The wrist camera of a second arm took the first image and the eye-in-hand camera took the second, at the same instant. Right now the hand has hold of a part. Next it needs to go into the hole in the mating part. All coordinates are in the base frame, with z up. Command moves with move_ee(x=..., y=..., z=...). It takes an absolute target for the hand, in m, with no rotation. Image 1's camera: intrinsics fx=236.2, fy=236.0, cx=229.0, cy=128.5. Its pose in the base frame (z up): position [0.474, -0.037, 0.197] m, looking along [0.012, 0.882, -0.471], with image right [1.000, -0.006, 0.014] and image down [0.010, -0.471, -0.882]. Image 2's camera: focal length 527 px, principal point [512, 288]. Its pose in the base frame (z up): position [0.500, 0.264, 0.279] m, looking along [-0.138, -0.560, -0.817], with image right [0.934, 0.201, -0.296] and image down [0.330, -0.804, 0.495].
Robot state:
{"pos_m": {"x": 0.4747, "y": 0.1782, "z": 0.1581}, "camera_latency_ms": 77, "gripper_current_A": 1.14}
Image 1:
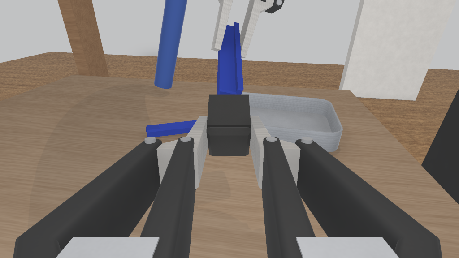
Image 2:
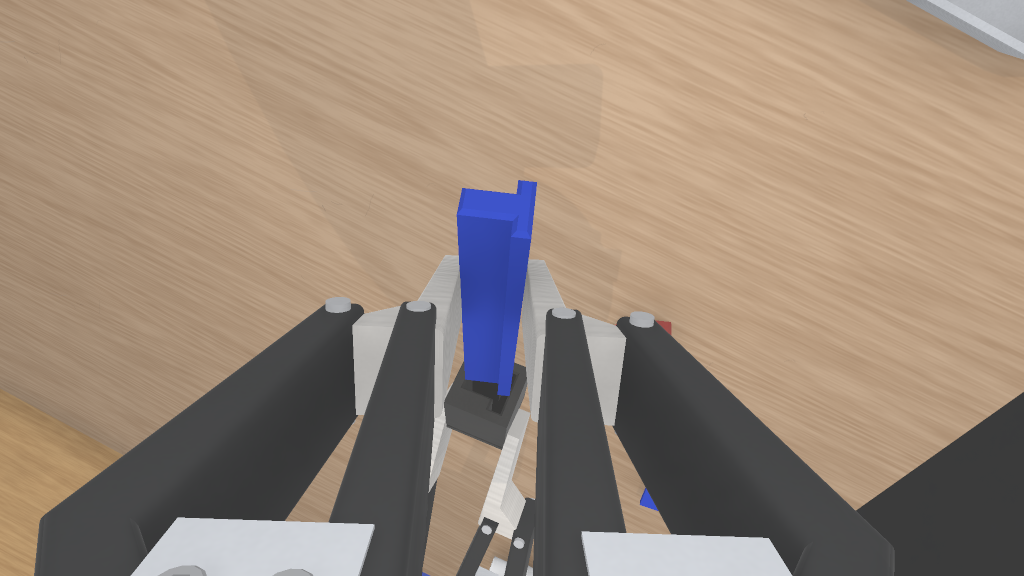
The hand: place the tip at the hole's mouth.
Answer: move_ee(x=0.4746, y=0.1674, z=0.1533)
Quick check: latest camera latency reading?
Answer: 77 ms
